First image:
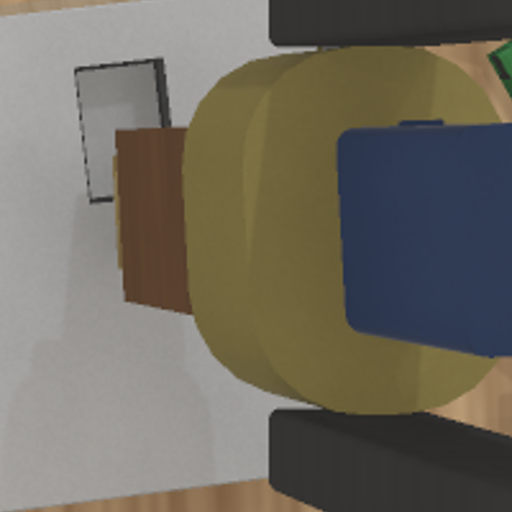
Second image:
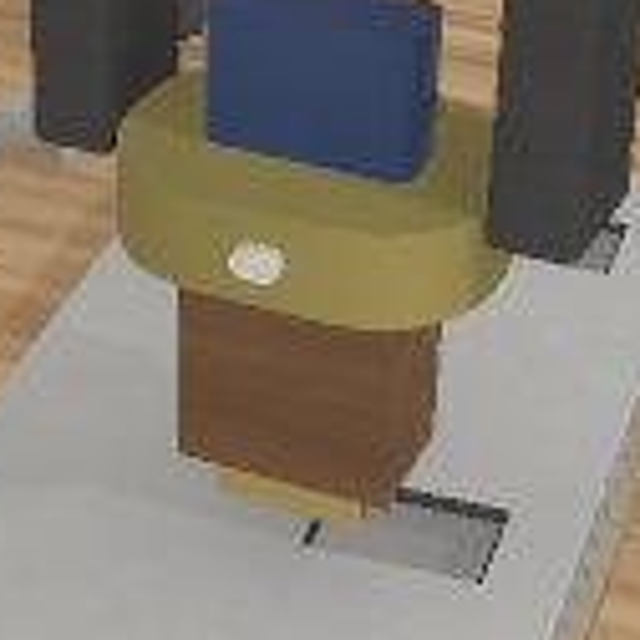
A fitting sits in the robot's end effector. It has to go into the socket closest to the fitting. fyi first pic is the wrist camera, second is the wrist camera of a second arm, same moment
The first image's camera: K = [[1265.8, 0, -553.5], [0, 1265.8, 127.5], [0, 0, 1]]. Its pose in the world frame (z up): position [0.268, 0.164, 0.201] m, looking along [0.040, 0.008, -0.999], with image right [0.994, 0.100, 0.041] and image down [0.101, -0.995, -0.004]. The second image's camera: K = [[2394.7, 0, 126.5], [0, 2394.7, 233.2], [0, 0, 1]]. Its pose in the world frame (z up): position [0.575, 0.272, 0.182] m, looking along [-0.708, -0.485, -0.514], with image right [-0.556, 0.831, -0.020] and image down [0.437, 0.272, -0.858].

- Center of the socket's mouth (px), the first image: [126, 130]
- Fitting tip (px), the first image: [147, 210]
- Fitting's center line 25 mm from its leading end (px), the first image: [260, 219]
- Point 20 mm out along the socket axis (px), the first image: [211, 130]
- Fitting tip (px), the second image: [305, 487]
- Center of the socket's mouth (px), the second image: [406, 527]
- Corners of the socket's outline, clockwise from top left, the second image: [340, 478], [504, 512], [476, 579], [307, 541]
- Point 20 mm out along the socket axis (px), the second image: [414, 382]
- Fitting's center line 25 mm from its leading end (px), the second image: [312, 304]
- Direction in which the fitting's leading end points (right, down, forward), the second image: [0.01, 0.86, 0.52]
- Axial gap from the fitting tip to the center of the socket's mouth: 0.3 cm
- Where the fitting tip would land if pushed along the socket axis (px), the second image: [304, 505]
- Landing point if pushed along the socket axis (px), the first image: [136, 209]
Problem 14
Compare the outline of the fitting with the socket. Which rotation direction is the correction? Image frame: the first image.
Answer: Counterclockwise
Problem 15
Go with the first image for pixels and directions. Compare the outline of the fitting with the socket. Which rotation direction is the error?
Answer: Clockwise
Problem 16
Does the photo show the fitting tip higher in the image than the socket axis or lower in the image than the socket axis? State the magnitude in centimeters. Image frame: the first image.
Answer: 1.2 cm lower
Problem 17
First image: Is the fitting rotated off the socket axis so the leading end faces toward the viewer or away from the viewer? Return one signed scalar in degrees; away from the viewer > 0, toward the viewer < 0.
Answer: 0
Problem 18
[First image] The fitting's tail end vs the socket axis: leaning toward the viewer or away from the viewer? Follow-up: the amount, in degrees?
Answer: 0°
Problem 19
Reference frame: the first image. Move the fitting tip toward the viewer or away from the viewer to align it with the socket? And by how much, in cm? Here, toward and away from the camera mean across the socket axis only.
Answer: 0.2 cm toward
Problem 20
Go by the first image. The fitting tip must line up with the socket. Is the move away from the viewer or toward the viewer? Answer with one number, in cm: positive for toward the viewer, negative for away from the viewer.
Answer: 0.2
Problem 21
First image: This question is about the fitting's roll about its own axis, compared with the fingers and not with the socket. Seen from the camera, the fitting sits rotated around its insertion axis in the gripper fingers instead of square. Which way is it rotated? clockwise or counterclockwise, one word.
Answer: counterclockwise
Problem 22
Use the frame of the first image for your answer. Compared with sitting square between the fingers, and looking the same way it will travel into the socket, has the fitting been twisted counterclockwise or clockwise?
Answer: counterclockwise
